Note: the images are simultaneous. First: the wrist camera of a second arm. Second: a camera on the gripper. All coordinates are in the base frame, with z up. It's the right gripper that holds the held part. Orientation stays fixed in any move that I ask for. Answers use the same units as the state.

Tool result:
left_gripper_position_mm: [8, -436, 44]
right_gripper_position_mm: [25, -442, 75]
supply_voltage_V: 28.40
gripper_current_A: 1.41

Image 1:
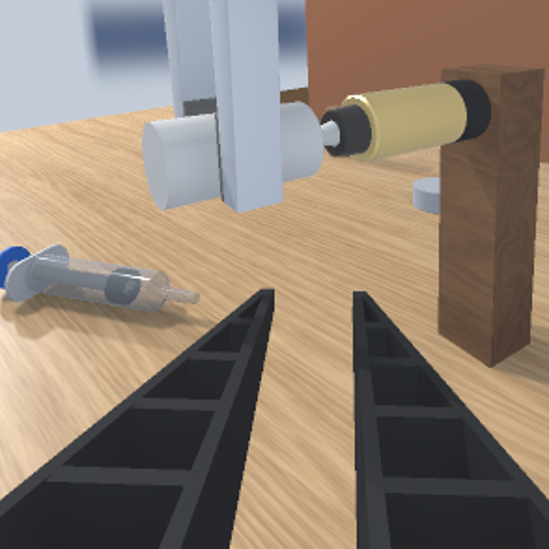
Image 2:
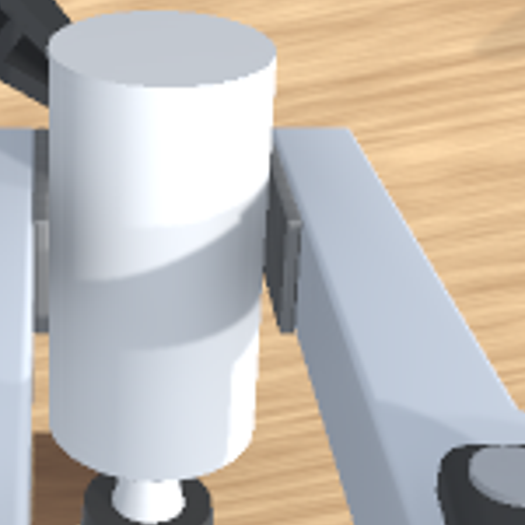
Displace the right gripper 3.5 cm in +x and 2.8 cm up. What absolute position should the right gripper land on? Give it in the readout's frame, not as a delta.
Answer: [60, -442, 103]
